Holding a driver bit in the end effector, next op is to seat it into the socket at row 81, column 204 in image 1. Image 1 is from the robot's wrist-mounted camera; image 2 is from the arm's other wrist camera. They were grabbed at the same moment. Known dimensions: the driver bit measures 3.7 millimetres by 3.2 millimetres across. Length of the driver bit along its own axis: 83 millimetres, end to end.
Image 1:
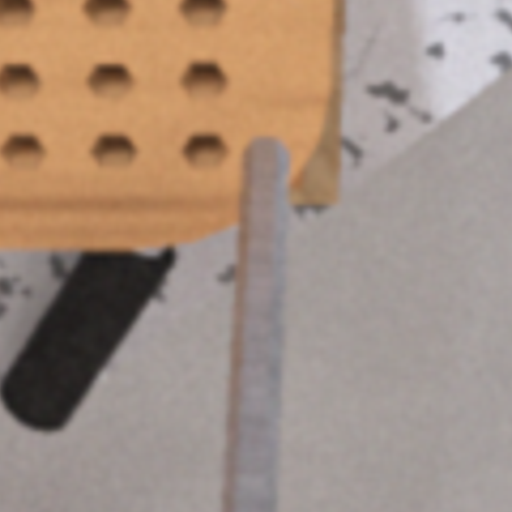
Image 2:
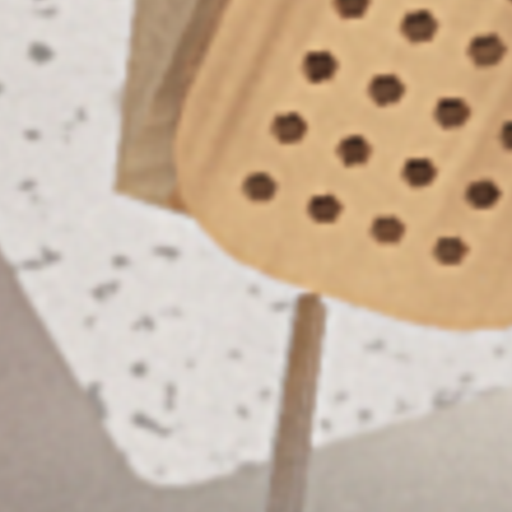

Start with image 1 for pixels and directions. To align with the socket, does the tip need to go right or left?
left

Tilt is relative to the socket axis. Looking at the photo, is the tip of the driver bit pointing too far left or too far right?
It's pointing too far right.

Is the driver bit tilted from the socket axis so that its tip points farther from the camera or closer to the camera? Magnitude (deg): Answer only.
7.9° closer
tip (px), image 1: [266, 150]
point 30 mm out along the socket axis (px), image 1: [200, 317]
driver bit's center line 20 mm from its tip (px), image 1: [257, 342]
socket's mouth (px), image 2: [323, 209]
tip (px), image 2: [309, 306]
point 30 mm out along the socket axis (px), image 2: [336, 404]
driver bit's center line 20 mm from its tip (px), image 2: [293, 427]
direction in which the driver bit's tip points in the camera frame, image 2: [0.11, -0.44, 0.89]
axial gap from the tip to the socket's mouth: 10.1 mm
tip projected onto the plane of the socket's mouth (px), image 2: [306, 245]
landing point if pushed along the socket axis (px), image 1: [264, 78]
